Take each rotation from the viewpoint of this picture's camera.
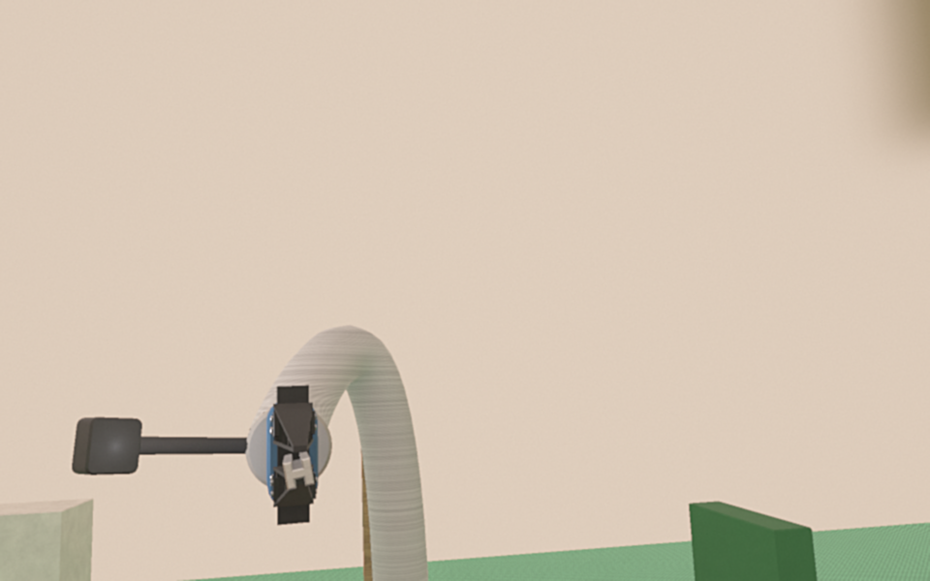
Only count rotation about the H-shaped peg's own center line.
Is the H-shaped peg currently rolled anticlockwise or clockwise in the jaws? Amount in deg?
9.6° anticlockwise
